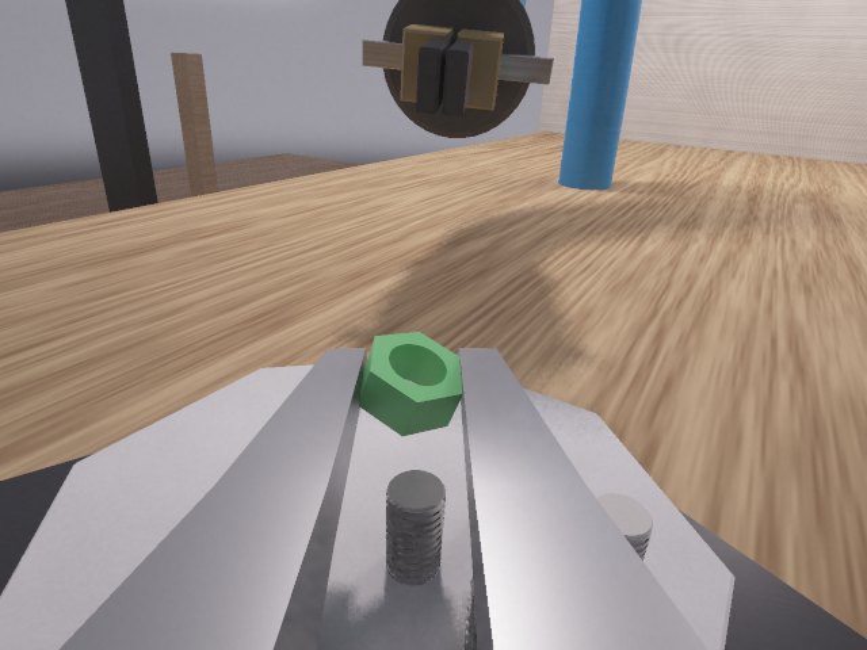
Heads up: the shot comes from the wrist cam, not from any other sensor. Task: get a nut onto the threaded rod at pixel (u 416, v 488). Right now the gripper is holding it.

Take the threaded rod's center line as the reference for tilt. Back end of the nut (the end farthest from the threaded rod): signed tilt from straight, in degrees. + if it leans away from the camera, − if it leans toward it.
-11°

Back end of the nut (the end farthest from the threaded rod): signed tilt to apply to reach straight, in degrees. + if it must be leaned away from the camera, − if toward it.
11°

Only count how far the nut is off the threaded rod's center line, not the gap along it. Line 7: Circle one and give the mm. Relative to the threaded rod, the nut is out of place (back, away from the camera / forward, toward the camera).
Back, away from the camera, 12.9 mm

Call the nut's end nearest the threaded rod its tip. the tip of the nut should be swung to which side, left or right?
right

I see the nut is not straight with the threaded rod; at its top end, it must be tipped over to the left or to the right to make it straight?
It must be tipped to the left.

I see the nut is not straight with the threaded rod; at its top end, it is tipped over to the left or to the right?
It is tipped to the right.

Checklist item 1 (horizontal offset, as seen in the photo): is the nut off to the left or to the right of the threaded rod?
Left

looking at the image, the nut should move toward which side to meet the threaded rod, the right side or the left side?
the right side
